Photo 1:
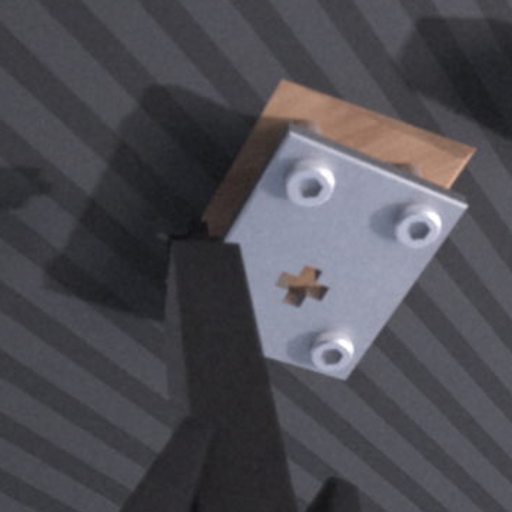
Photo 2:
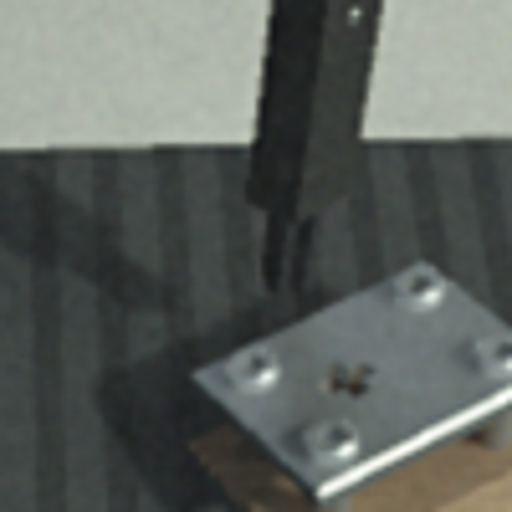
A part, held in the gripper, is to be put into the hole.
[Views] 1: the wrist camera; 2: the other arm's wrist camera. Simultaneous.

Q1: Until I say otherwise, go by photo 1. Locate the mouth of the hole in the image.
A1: [302, 286]
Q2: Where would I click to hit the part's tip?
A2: [195, 242]
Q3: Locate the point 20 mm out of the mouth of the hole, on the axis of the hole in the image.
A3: [310, 383]
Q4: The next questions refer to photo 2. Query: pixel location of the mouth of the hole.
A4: [346, 378]
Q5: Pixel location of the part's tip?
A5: [286, 281]
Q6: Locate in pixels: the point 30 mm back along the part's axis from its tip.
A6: [320, 51]
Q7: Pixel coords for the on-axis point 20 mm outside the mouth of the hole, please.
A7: [346, 240]
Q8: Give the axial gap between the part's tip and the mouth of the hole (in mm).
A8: 2.9 mm
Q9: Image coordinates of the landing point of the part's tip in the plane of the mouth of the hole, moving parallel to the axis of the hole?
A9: [286, 300]
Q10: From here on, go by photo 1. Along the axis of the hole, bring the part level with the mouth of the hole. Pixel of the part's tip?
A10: [195, 229]
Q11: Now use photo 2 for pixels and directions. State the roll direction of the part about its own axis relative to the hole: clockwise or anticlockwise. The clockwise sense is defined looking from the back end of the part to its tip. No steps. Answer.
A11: Anticlockwise
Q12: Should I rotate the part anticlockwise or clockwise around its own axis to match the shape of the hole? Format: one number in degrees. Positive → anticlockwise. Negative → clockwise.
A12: -18
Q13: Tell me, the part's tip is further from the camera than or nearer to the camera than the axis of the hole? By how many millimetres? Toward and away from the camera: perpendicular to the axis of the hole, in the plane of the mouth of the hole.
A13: Further, 16.0 mm
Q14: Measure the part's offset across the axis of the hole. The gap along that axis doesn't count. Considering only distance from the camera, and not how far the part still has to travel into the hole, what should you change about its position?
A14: Move it closer to the camera
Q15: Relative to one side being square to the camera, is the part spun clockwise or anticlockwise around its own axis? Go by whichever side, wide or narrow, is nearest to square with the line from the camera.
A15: Clockwise
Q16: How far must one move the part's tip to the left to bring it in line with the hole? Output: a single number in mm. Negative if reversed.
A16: -7.3
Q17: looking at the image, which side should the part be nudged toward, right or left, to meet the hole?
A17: right
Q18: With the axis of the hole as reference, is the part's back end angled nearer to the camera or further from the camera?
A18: Further
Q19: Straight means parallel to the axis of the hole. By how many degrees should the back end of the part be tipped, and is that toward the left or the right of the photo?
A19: 9°, toward the left.
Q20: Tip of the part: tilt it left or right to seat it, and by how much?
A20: Right by 9°
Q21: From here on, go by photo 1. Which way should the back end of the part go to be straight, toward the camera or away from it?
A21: Away from the camera, by 9°.
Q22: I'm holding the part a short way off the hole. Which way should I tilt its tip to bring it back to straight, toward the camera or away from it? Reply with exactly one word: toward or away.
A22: toward
